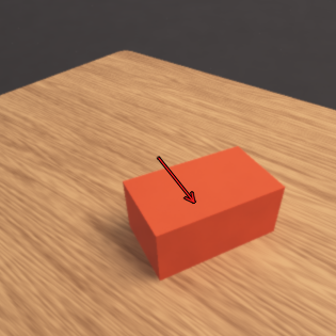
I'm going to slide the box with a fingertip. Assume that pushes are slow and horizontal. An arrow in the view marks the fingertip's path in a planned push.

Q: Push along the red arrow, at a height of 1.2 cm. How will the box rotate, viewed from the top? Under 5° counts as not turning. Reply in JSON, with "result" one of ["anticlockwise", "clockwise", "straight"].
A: {"result": "straight"}

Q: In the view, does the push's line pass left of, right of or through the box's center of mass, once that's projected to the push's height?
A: Through it

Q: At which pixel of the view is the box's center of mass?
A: (202, 207)

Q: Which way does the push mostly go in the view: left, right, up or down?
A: down

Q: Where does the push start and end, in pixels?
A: From (158, 157) to (193, 201)
